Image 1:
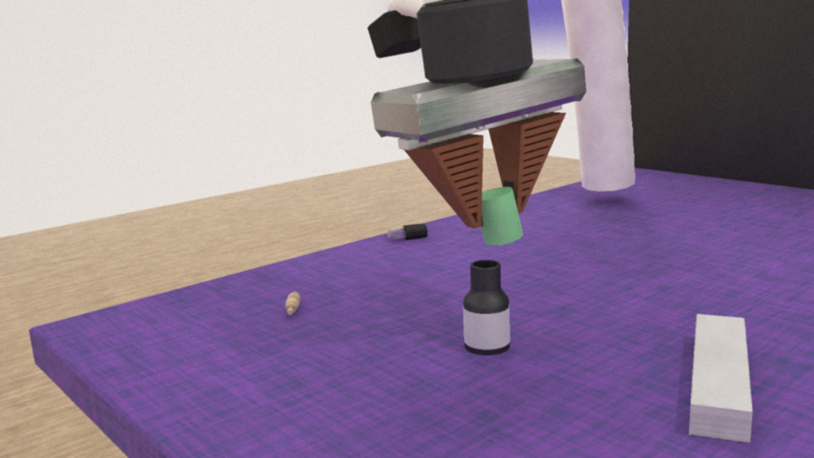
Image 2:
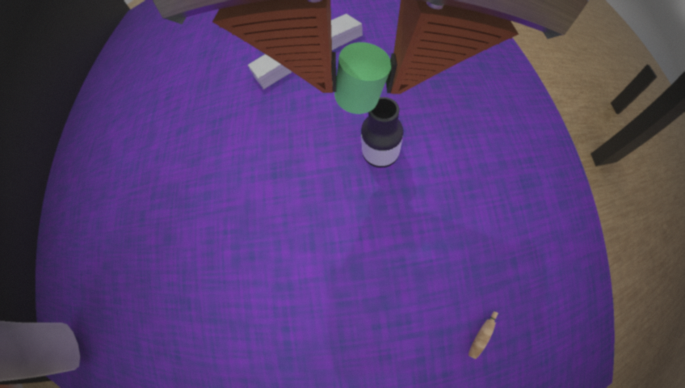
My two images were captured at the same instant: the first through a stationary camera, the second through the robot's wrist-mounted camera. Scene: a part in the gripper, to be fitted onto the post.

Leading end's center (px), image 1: (504, 238)
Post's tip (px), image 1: (485, 264)
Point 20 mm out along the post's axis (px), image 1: (484, 232)
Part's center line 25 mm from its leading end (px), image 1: (494, 200)
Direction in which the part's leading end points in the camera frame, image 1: [0.26, 0.93, 0.26]
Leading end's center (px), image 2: (356, 95)
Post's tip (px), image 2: (383, 108)
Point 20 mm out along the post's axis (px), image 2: (385, 85)
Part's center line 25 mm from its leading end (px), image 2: (363, 66)
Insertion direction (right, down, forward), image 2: [0.09, 0.32, 0.94]
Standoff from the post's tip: 13.1 mm
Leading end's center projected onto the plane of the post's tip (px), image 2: (357, 109)
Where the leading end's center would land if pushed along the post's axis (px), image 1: (504, 258)
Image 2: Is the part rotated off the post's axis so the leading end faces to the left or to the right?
Left
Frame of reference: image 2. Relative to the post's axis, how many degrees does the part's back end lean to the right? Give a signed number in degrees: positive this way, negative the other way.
+11
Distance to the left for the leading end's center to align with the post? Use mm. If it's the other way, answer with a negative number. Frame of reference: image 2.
-15.4
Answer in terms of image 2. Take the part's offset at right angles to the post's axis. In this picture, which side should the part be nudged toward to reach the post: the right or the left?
It should be nudged toward the right.
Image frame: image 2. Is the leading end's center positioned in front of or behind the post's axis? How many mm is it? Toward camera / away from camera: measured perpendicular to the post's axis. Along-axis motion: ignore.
In front, 1.1 mm
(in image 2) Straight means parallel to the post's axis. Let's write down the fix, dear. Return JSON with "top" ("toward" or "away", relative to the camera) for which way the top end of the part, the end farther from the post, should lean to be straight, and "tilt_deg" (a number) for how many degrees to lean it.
{"top": "away", "tilt_deg": 6}
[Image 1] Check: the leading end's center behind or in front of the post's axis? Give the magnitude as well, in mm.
Behind, 10.0 mm
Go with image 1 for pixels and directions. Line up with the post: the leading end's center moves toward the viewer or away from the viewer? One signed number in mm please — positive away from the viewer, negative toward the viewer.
-10.0
